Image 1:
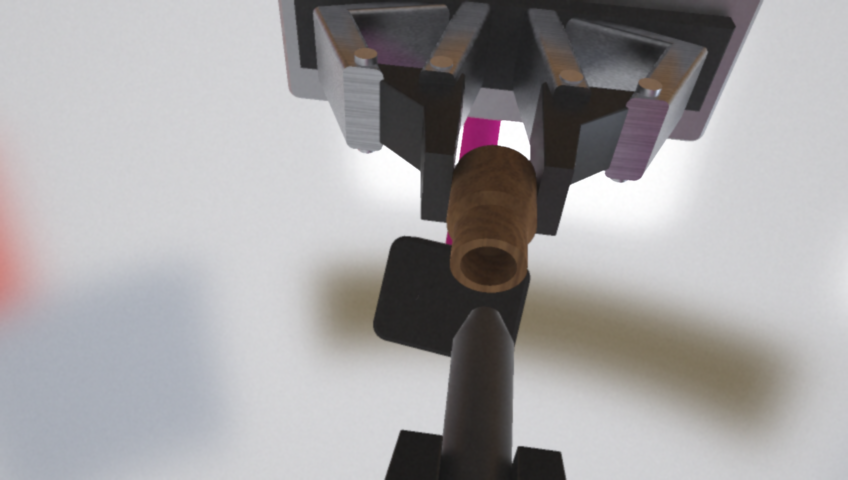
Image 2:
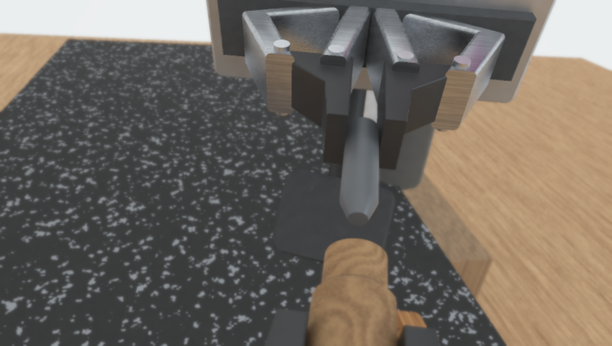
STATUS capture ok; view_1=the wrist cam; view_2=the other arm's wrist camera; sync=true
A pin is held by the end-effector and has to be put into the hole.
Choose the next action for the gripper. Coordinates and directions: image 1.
It's lined up and straight, so slide it straight in.
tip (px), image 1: (485, 316)
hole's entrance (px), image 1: (488, 266)
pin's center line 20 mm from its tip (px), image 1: (476, 443)
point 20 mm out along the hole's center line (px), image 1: (481, 373)
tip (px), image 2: (357, 219)
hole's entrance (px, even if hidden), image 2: (355, 257)
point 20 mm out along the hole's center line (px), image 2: (359, 186)
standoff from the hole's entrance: 10.0 mm
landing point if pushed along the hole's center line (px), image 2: (355, 257)
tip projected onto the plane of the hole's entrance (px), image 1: (488, 266)
